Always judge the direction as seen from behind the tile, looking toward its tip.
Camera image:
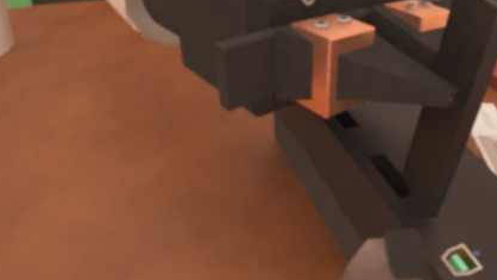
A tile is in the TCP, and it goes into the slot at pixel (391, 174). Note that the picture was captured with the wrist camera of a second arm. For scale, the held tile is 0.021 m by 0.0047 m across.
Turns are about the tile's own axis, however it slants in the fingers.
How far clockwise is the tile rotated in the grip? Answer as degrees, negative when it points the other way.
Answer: 29

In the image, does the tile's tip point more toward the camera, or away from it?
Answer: Away
